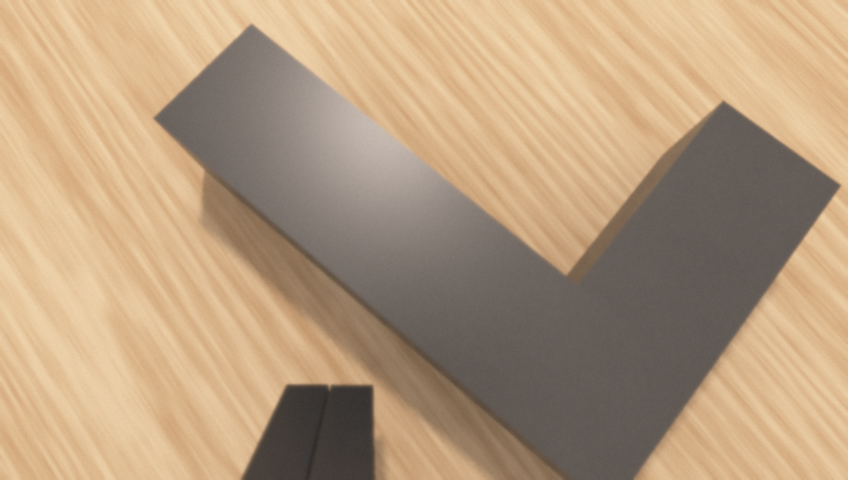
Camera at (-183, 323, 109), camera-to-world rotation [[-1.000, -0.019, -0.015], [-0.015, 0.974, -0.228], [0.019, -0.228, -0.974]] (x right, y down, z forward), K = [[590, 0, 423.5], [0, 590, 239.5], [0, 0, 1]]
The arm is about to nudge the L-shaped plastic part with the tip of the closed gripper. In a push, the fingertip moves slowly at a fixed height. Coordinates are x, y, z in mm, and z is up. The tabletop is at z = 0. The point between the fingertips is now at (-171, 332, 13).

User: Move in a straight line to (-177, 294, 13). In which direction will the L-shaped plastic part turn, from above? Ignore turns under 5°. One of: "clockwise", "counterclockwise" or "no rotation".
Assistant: clockwise

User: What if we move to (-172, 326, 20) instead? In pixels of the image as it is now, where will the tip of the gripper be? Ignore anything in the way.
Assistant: (332, 396)
